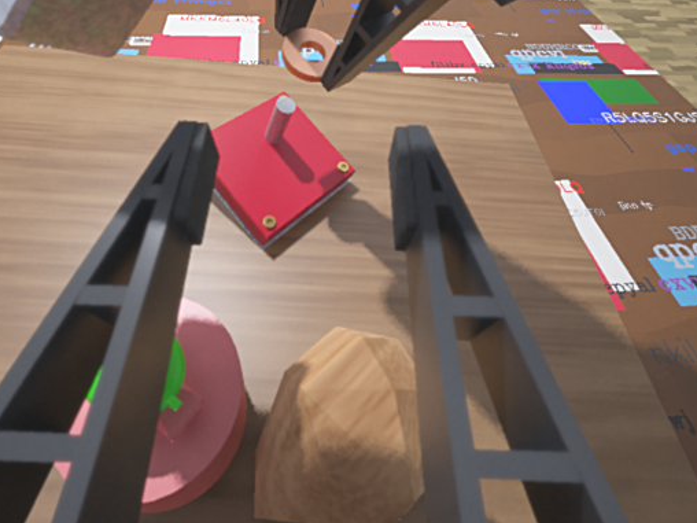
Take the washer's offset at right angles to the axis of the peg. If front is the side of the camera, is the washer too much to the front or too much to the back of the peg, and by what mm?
Too much to the back, 8 mm.

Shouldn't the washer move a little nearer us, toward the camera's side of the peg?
Yes

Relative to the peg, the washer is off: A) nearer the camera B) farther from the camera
B

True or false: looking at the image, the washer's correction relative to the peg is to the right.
False
